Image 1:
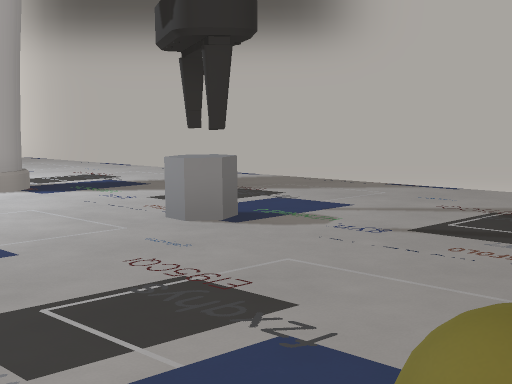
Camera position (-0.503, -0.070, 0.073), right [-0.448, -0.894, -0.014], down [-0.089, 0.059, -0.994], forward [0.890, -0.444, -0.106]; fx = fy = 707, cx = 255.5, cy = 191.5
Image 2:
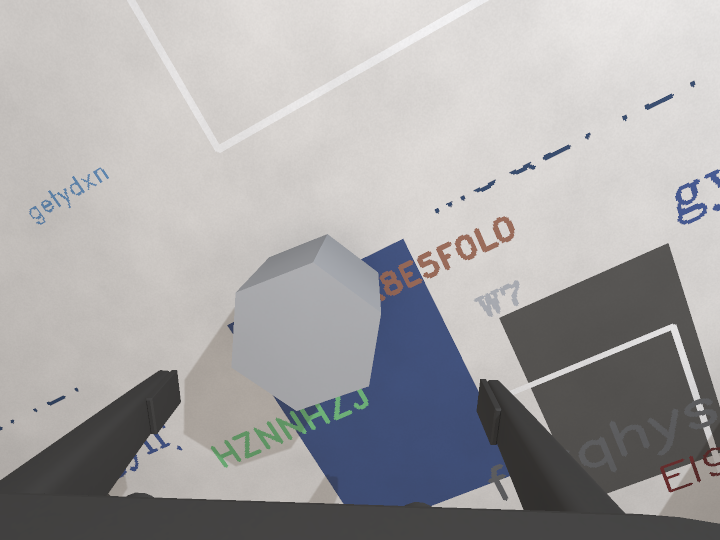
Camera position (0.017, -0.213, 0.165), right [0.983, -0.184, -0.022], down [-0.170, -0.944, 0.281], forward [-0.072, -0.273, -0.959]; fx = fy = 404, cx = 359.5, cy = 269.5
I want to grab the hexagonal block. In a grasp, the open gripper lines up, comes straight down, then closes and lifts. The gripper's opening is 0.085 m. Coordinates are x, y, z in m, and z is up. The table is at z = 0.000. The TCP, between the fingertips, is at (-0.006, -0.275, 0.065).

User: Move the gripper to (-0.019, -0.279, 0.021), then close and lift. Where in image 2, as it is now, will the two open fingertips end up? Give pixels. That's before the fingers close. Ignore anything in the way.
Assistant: (203, 337) and (418, 342)

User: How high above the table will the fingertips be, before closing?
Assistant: 0.021 m

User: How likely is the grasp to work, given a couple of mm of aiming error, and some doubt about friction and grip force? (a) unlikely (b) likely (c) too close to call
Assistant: b
